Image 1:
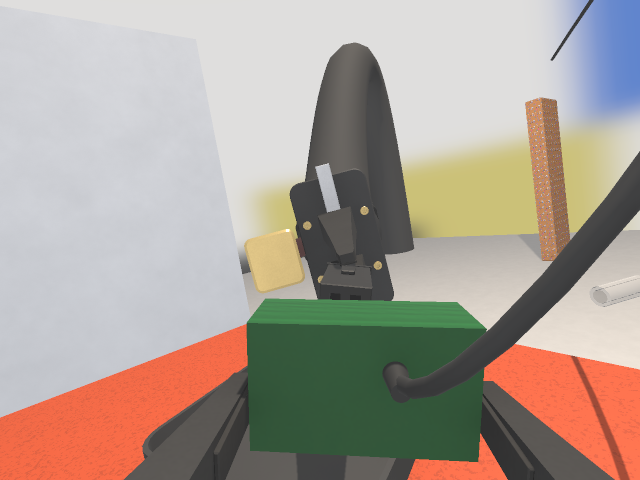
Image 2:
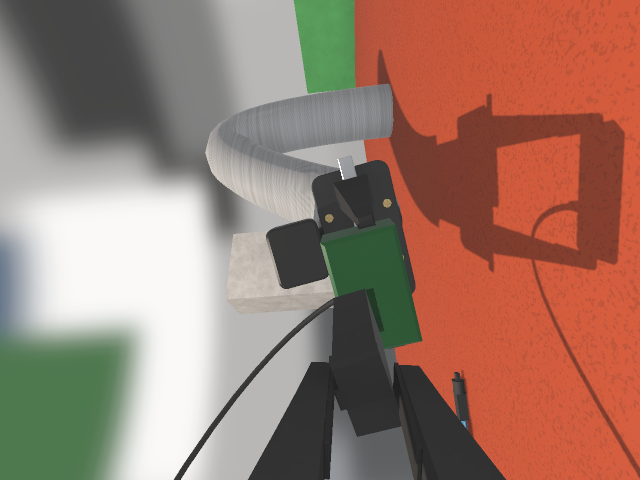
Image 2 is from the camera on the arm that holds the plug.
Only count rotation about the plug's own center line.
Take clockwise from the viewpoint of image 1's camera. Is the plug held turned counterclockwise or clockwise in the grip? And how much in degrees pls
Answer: clockwise, 18°
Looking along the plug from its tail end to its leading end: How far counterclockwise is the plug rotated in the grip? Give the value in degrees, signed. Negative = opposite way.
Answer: 18
